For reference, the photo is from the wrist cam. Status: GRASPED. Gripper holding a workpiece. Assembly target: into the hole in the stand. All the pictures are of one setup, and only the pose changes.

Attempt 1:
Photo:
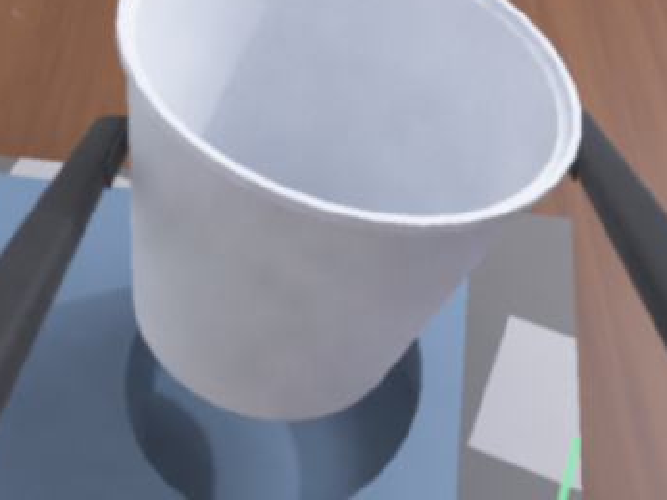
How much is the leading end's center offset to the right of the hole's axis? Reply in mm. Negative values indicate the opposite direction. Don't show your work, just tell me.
0.9

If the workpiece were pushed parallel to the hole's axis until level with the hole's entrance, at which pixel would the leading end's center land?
[275, 344]

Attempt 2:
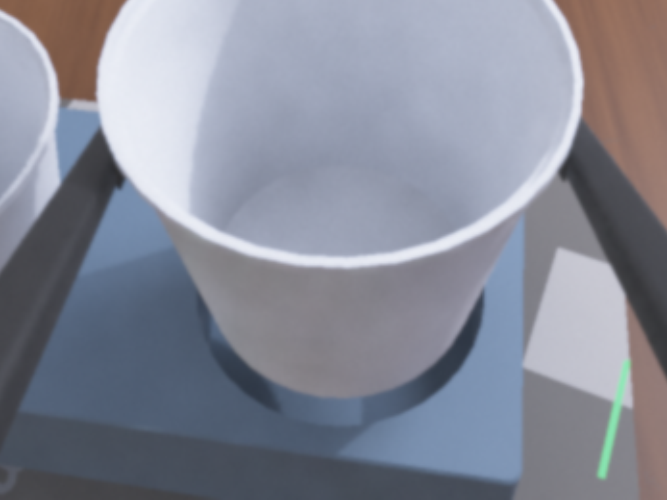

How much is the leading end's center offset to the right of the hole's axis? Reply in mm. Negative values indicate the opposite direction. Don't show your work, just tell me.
0.0

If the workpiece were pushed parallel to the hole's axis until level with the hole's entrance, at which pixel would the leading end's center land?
[340, 298]

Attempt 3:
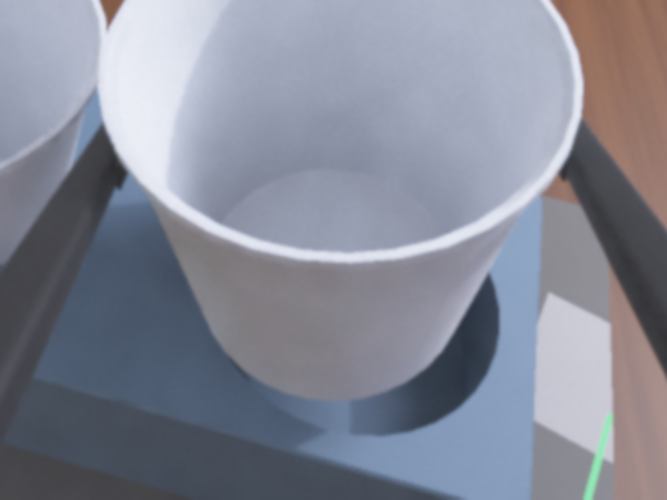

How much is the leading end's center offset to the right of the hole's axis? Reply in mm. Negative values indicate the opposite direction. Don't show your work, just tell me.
-5.6

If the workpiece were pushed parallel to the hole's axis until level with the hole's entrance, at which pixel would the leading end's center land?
[327, 285]

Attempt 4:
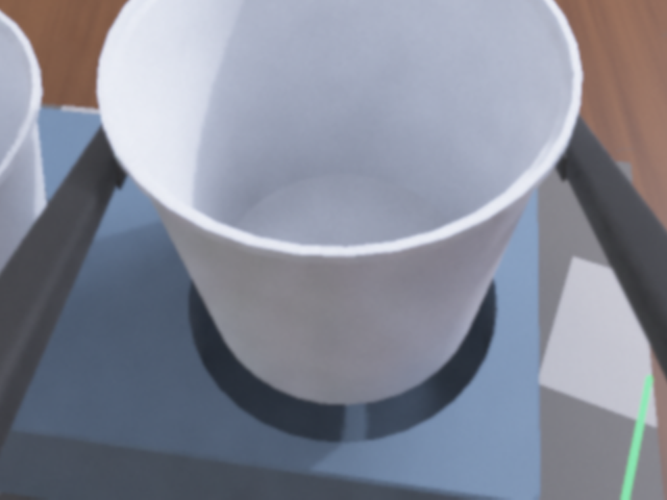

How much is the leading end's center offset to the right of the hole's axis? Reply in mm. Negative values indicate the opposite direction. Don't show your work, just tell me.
0.3

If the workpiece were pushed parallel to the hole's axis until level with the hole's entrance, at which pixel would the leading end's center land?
[343, 277]

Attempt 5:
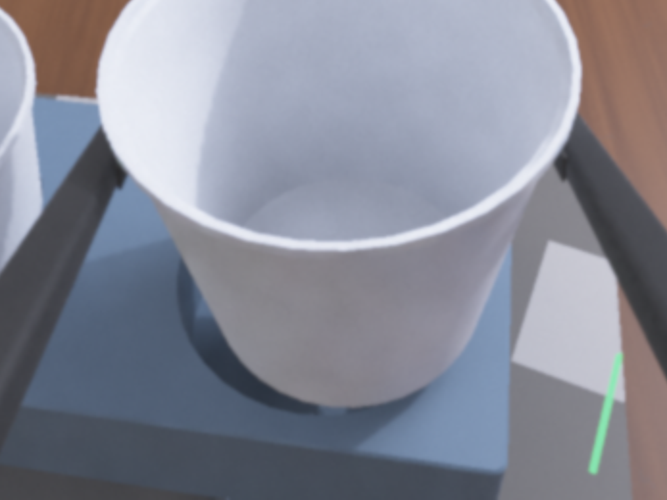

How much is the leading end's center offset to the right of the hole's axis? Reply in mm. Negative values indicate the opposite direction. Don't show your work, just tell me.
4.9

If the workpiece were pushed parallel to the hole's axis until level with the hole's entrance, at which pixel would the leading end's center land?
[347, 294]

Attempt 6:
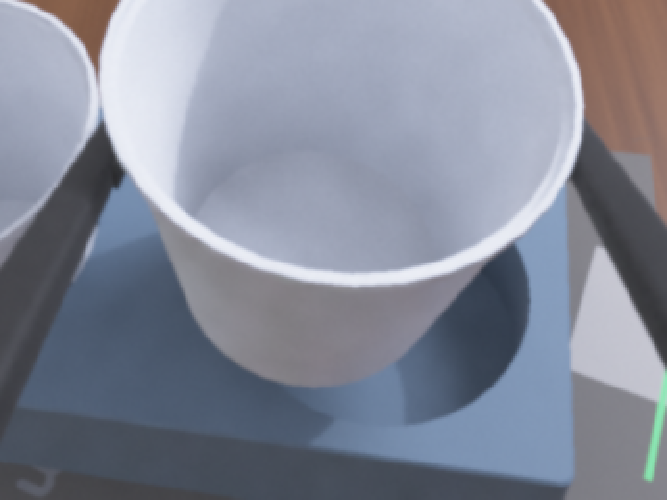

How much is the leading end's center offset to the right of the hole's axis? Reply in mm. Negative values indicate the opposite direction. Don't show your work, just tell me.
-14.3

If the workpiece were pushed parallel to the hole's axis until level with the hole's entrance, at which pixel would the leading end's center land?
[313, 281]

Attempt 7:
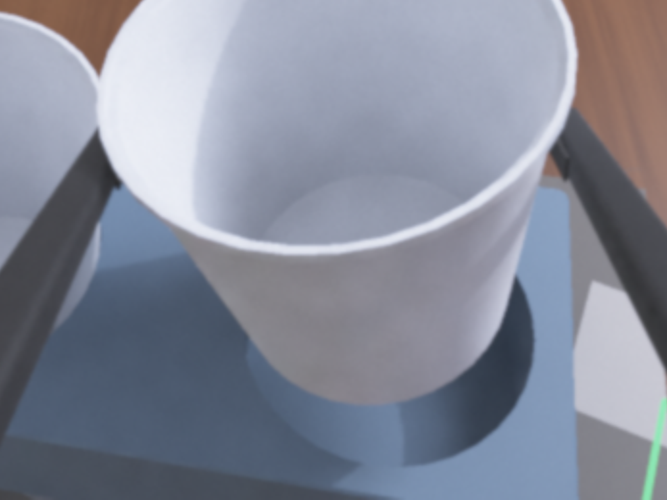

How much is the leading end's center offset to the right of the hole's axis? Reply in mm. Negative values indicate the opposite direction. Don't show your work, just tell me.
-4.0

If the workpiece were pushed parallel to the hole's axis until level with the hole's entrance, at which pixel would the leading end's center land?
[369, 311]

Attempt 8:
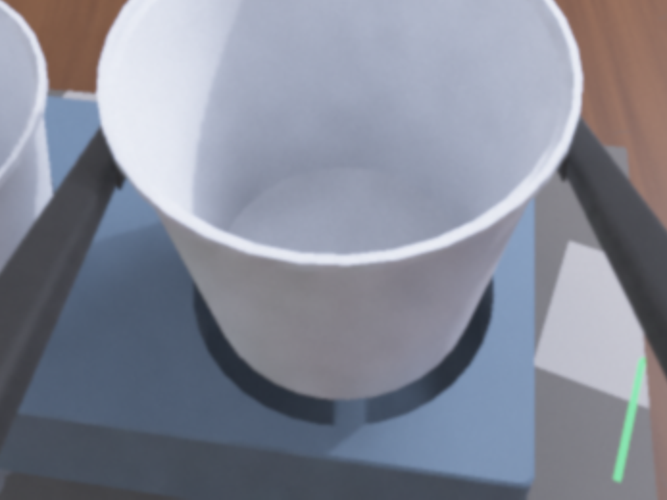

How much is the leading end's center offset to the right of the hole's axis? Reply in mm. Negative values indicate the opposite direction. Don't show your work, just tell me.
0.0

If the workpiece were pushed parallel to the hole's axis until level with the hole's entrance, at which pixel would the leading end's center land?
[342, 277]
